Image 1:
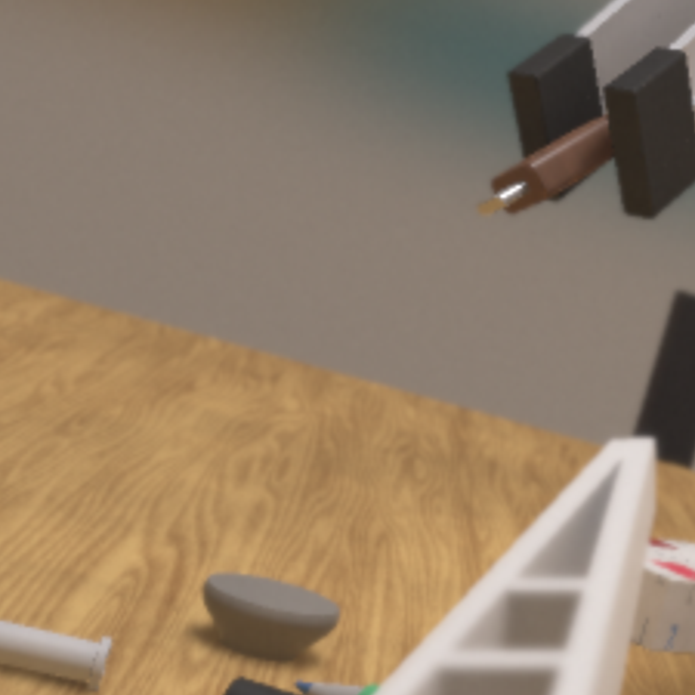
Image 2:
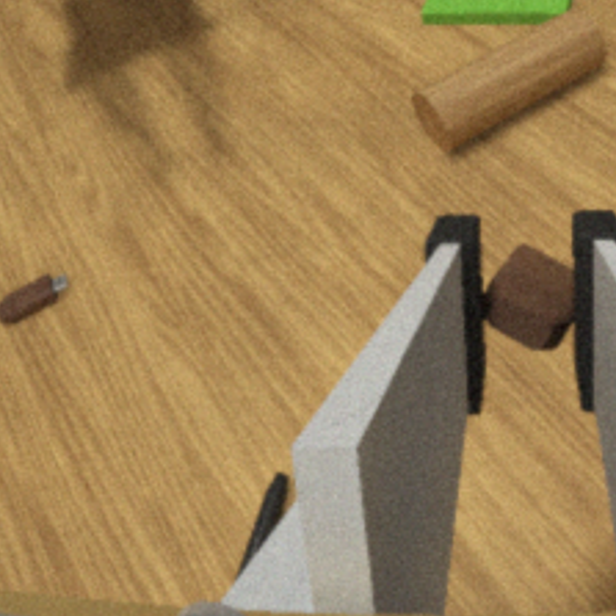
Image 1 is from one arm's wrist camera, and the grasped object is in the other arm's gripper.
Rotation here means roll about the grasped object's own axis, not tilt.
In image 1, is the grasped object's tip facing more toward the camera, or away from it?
toward
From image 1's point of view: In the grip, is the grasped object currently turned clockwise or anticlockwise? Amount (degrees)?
anticlockwise, 29°
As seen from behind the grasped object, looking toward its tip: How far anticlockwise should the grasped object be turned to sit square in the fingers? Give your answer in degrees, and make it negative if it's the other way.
29
